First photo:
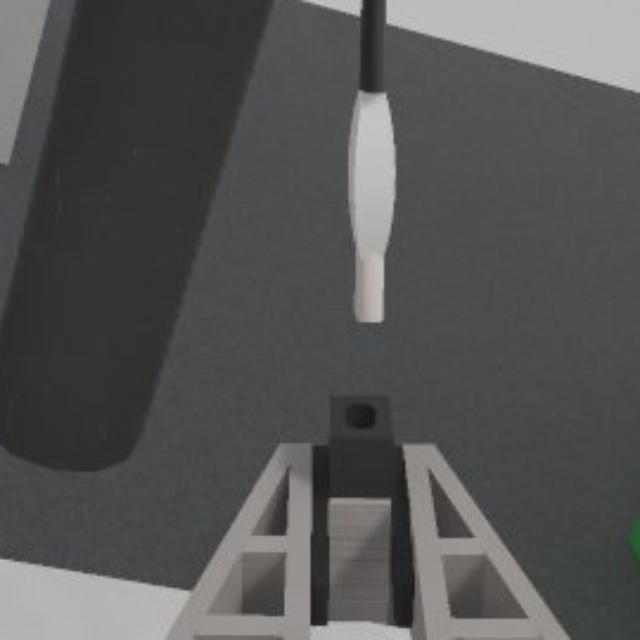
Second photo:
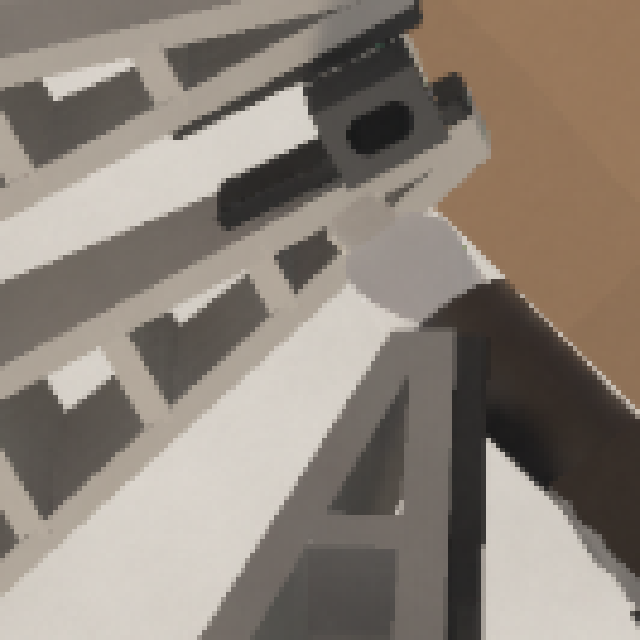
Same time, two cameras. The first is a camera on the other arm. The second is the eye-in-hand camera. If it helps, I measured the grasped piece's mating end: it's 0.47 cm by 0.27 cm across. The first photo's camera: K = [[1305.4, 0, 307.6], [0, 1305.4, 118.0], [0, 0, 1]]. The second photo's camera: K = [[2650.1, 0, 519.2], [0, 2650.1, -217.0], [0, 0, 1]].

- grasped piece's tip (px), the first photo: (368, 316)
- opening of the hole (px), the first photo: (360, 416)
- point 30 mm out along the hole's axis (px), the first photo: (366, 157)
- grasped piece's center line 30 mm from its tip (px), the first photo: (373, 26)
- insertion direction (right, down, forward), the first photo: [-0.01, 0.95, 0.31]
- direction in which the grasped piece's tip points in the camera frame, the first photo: [-0.01, 0.99, 0.12]
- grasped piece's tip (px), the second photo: (357, 220)
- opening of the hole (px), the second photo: (380, 128)
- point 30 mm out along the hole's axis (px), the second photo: (428, 276)
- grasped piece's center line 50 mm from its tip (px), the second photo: (603, 466)
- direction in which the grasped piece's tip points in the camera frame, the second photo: [-0.32, -0.11, 0.94]
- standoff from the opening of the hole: 14 mm
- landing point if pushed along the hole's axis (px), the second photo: (340, 155)
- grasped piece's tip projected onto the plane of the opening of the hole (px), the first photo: (365, 434)

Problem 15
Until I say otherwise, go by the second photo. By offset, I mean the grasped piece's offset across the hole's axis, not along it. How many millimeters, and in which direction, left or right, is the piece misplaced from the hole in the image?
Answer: 4 mm, left

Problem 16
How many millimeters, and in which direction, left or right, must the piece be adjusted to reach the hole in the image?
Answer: 4 mm, right

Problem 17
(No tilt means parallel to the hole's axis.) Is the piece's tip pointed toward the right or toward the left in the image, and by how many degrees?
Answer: Toward the left, 11°

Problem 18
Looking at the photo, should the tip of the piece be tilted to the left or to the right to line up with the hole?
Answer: To the right.

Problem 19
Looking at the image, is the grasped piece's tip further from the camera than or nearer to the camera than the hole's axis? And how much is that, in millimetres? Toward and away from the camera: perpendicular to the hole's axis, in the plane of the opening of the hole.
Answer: further, 1 mm

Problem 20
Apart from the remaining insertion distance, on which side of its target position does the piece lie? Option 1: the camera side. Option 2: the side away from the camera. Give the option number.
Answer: 2

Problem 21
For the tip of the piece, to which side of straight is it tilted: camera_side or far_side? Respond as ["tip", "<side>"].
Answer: ["tip", "far_side"]

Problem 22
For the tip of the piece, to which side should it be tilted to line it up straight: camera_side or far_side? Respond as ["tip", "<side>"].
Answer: ["tip", "camera_side"]

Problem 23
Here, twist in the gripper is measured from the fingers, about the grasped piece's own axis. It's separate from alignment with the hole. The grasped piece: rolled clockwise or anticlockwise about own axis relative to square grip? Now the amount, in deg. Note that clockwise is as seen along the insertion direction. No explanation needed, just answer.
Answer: anticlockwise, 32°

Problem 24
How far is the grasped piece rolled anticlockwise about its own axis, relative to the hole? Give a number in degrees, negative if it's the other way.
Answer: 4

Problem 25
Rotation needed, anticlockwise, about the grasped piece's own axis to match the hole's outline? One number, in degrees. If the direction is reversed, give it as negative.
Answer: -4
